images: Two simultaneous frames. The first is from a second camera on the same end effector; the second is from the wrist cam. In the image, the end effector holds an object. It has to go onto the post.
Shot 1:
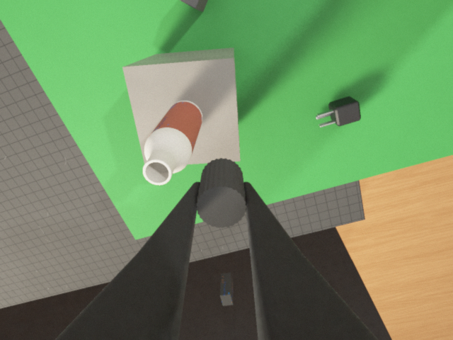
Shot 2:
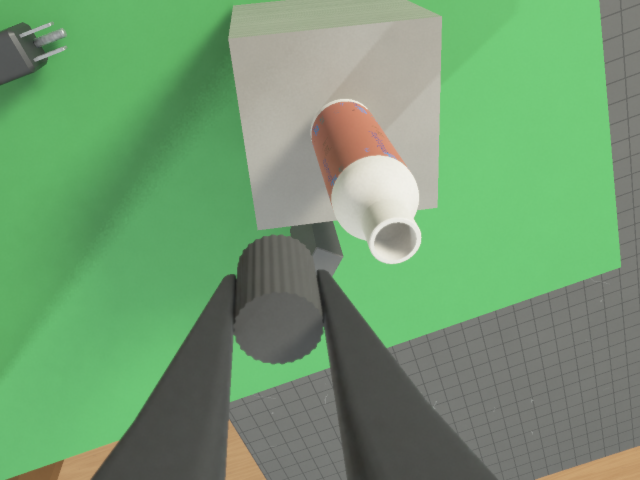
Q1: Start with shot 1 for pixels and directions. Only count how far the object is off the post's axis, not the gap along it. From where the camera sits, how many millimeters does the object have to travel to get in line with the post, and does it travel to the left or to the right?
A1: 31.8 mm, to the left

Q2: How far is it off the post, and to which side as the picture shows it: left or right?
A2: 31.8 mm to the right

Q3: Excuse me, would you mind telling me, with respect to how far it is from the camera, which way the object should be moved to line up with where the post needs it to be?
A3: Farther from the camera

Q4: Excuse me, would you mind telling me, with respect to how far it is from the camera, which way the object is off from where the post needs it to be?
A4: Too near the camera
